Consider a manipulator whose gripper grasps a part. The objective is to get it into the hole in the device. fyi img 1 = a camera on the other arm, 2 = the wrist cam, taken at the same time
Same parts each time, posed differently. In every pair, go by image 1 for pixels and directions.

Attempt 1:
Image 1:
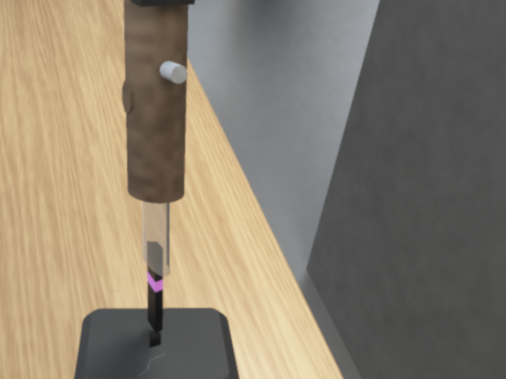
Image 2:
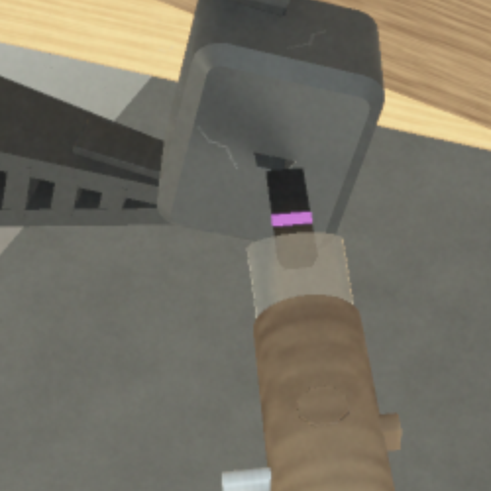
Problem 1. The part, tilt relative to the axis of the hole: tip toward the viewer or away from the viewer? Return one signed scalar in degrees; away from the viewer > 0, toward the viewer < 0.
-5.7

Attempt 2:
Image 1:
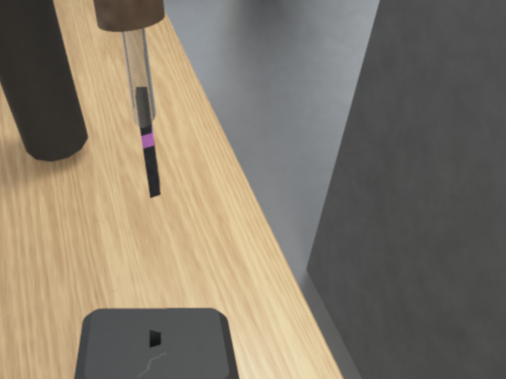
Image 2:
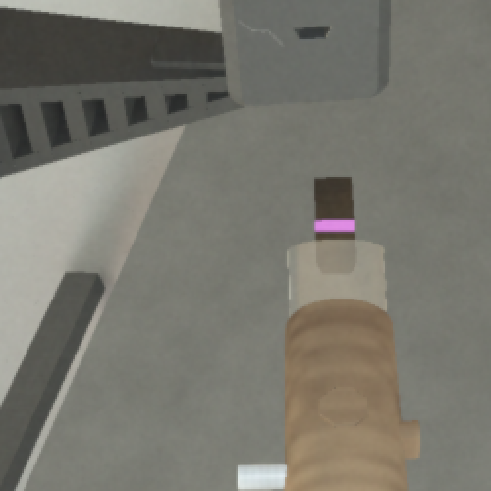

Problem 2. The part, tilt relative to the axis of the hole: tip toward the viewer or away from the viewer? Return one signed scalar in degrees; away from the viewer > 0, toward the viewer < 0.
4.0
